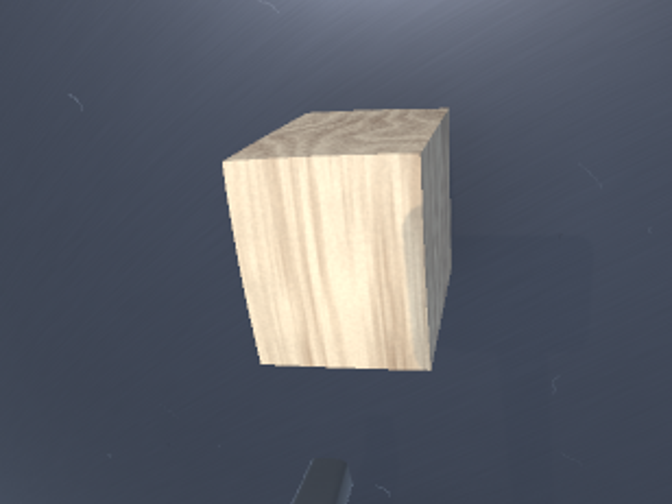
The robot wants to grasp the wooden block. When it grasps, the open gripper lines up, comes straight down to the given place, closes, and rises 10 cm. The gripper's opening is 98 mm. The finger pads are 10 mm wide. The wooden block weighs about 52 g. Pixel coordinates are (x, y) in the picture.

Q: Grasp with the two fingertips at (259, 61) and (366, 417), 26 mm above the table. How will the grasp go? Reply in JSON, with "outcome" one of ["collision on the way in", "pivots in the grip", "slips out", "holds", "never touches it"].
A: {"outcome": "holds"}
